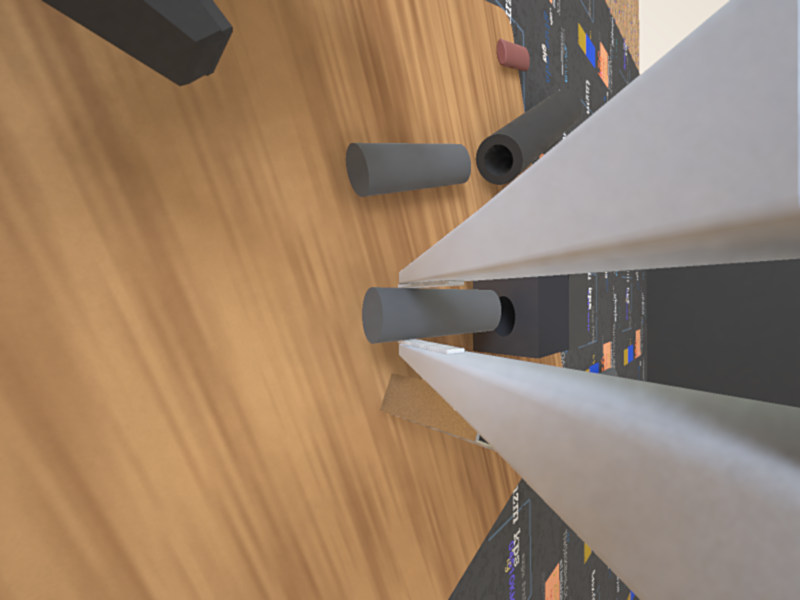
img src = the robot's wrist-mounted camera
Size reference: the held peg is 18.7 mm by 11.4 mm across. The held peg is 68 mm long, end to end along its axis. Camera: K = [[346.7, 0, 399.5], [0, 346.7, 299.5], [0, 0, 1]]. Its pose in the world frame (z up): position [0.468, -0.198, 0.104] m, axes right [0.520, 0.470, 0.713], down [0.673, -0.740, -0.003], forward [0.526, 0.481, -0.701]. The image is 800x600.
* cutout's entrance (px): [503, 316]
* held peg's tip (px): [490, 310]
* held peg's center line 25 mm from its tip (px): [455, 311]
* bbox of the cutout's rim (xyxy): [491, 296, 515, 336]
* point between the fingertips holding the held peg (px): [404, 313]
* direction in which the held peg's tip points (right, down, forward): [0.75, 0.00, 0.67]
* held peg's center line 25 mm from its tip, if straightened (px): [458, 311]
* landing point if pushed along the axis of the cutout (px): [504, 309]

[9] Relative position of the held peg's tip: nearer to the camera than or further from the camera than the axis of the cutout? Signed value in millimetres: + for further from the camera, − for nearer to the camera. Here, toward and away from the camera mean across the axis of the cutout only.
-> -1

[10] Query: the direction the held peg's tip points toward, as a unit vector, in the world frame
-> [0.74, 0.67, 0.06]

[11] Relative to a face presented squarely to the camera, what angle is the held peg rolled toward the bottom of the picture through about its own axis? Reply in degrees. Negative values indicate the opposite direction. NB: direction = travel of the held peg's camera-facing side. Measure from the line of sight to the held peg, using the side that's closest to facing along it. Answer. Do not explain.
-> 3

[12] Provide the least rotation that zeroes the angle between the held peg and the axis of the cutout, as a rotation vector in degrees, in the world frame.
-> [-2, 3, 0]

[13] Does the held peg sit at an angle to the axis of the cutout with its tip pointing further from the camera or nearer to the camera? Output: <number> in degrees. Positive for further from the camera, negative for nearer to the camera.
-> -4

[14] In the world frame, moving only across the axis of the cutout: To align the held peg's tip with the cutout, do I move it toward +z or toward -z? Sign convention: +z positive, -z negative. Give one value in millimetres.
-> -1

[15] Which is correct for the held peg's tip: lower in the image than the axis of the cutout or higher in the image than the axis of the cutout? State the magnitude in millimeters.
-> higher, 3 mm

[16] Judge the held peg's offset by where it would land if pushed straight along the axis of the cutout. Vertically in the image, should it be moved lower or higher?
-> Lower
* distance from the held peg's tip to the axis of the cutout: 3 mm
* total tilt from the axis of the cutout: 4 degrees
